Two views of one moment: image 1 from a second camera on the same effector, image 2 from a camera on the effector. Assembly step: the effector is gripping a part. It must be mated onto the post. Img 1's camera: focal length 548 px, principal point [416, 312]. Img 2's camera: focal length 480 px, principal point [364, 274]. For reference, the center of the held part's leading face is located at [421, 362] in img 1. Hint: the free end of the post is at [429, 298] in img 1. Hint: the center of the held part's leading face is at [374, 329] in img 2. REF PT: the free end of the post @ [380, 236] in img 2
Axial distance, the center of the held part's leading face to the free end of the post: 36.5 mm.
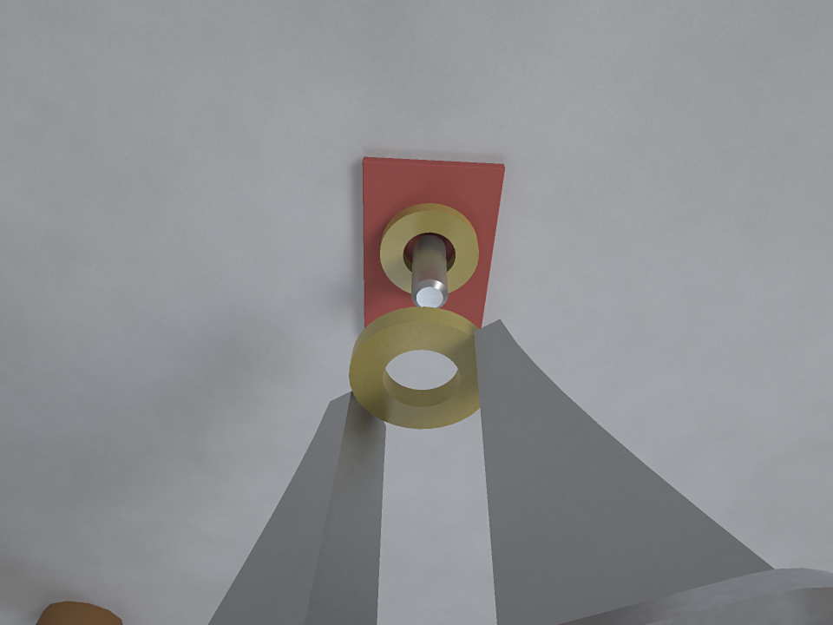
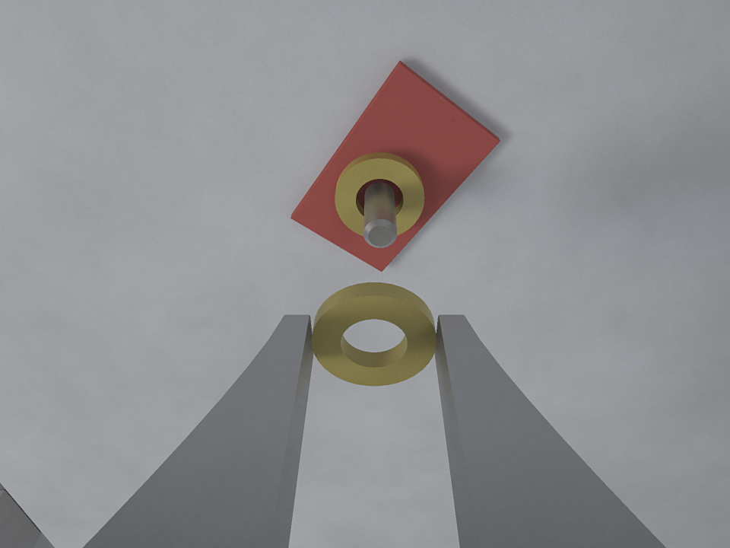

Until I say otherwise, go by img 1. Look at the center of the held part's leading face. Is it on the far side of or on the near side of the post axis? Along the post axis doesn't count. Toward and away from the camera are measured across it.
near side
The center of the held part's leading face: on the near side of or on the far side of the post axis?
near side
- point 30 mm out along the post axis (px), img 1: [430, 366]
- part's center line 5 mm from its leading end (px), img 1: [421, 377]
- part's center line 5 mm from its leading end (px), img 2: [374, 342]
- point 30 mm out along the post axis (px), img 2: [381, 294]
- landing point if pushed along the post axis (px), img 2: [374, 254]
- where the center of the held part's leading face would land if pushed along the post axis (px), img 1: [422, 278]
